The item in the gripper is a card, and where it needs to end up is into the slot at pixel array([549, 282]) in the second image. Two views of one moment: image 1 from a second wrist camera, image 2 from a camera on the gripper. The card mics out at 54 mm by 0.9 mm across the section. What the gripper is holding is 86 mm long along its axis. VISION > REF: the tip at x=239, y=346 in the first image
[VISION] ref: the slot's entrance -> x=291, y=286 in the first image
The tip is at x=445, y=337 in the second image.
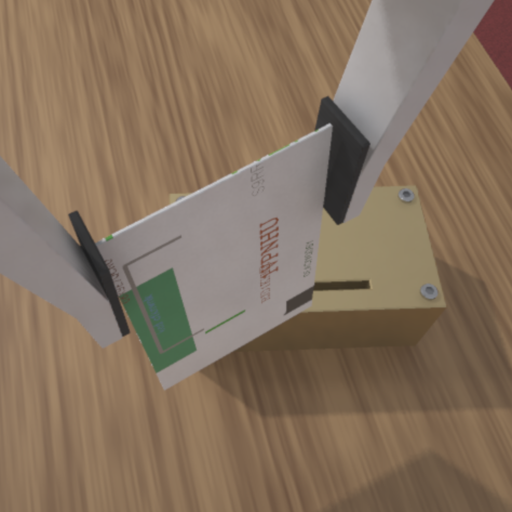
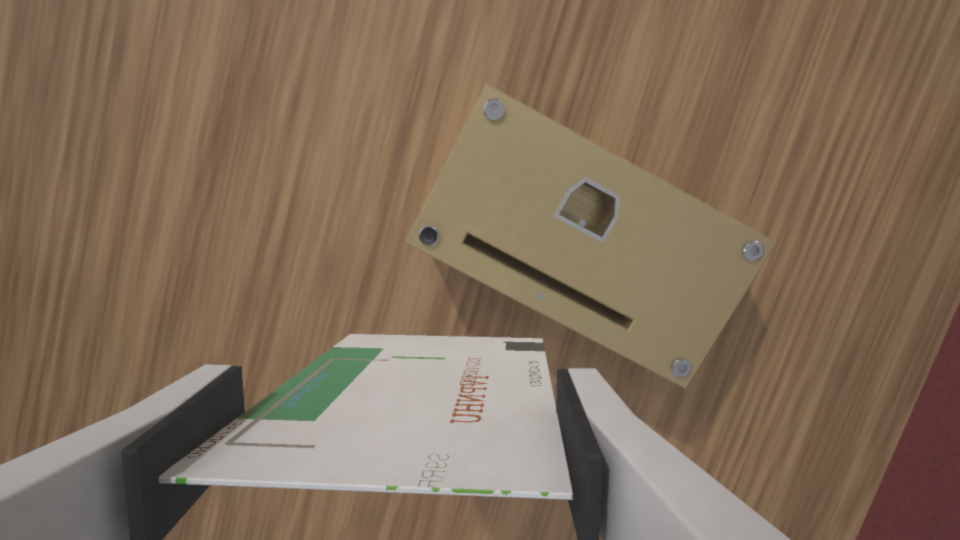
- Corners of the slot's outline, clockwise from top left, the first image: x=211, y=285, x=369, y=279, x=371, y=288, x=212, y=293
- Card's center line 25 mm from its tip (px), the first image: x=234, y=312
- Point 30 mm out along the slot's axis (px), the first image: x=301, y=245
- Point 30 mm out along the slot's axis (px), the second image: x=562, y=306
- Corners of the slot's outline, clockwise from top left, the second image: x=467, y=233, x=633, y=320, x=628, y=330, x=462, y=243
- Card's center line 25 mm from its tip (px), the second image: x=432, y=361
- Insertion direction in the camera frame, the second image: [0.01, -0.16, 0.99]
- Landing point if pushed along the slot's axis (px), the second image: x=448, y=325
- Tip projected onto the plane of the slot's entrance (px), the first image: x=238, y=359
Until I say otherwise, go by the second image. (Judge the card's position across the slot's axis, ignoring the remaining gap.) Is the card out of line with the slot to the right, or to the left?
left
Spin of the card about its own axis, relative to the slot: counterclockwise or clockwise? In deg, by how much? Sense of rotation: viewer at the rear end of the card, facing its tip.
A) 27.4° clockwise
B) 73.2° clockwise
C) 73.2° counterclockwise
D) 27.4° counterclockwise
D
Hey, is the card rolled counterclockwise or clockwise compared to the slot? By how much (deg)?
27.4° counterclockwise
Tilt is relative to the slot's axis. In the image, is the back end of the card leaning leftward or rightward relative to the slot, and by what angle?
Leftward, 3.0°
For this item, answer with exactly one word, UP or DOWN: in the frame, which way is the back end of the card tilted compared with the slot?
UP
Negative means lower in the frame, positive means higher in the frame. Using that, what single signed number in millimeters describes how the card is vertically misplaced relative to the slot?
-13 mm
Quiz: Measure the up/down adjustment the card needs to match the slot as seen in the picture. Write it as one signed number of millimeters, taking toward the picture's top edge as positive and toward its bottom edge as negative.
+13 mm
